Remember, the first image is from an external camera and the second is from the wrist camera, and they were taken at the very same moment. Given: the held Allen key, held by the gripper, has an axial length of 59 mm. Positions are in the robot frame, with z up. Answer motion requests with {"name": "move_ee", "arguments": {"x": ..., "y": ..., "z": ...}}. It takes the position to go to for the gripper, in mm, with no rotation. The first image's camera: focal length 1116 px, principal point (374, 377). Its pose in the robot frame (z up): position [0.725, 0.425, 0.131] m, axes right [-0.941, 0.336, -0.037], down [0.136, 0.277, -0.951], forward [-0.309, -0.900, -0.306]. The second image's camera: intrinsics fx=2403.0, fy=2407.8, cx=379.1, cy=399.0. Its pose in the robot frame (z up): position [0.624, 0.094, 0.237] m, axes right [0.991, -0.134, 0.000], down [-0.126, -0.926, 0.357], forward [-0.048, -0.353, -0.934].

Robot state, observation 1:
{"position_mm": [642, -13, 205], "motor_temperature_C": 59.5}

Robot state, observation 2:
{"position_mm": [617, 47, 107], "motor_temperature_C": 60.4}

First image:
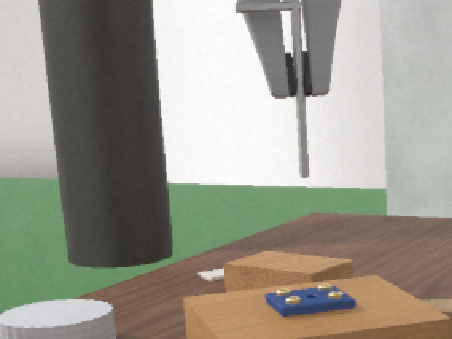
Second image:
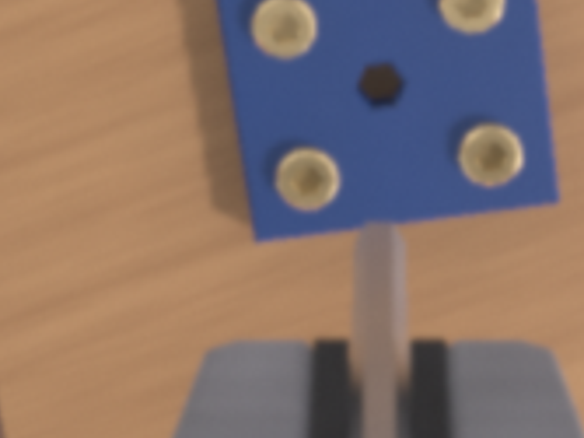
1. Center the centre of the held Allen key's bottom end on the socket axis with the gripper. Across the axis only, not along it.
{"name": "move_ee", "arguments": {"x": 617, "y": 48, "z": 107}}

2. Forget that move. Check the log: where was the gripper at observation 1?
[642, -13, 205]
